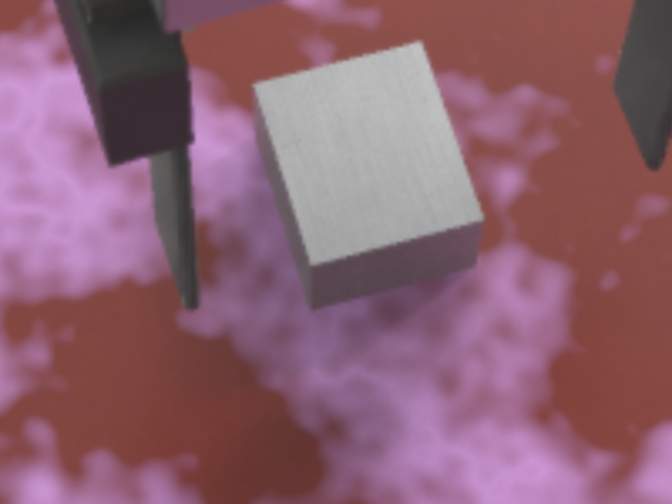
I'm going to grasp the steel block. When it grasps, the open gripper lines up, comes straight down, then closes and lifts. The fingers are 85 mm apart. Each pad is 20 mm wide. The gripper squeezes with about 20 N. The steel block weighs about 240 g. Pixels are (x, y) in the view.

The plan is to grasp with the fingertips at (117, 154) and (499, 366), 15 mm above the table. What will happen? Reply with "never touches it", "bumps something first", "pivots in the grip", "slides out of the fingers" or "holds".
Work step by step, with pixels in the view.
Way in: clear.
The fingers overlap it by 8 mm from their tips.
They meet a corner or a slope.
That's too steep for friction to hold.
Answer: slides out of the fingers
